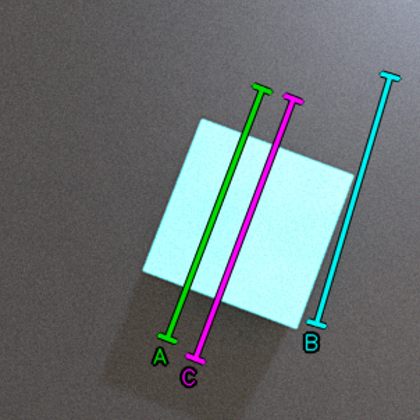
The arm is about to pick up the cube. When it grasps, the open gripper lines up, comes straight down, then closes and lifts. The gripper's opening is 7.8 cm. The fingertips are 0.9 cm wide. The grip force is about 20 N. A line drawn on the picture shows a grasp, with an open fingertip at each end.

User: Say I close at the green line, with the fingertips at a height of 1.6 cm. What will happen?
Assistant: It's held firmly, and lifts cleanly.
